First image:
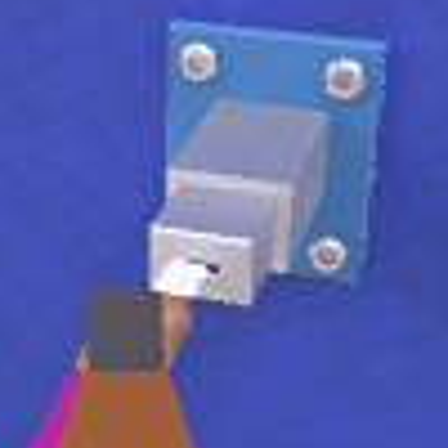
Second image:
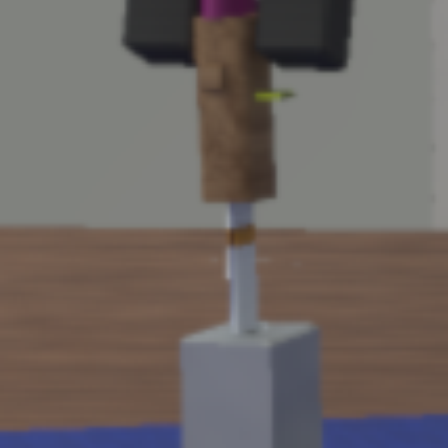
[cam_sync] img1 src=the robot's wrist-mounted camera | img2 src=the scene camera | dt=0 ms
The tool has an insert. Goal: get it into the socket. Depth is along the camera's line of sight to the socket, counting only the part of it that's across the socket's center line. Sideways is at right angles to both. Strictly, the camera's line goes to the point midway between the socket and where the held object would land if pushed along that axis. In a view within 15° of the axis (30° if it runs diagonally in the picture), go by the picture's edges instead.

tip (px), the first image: (189, 265)
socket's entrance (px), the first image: (199, 267)
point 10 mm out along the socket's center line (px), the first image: (177, 305)
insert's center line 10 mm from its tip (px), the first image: (167, 301)
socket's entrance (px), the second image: (251, 330)
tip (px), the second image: (245, 330)
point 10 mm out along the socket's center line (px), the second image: (249, 231)
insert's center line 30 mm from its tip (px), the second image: (231, 27)
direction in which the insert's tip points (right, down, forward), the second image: [0.01, 0.97, 0.22]
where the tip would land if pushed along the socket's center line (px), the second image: (245, 332)
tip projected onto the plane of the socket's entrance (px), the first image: (190, 265)
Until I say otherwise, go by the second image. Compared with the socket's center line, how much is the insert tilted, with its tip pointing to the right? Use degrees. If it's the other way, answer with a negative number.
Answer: 1.4
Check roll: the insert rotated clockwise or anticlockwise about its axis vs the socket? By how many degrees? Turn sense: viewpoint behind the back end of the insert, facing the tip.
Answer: Can't tell exactly from this view: probably between 18.0 deg clockwise and 12.0 deg anticlockwise. A closer look or another angle would help.
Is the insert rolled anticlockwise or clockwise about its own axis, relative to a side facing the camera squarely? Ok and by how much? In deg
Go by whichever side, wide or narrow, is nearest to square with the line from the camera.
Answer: Hard to tell from this view: probably between 46.0 deg clockwise and 7.0 deg clockwise. I'd look again from closer, or from another side.
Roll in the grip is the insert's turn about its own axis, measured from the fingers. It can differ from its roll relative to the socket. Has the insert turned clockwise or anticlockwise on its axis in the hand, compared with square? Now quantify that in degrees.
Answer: Unclear from this view: somewhere between 29.0 deg clockwise and 1.0 deg anticlockwise. A closer look or another angle would help.
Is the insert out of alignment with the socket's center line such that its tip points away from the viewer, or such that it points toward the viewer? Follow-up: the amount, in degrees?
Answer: toward, 0.5 deg
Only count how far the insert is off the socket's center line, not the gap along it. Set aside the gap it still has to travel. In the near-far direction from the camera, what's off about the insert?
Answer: It's too near the camera.
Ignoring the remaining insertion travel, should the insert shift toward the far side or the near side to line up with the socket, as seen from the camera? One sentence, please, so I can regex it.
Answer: It should shift toward the far side.
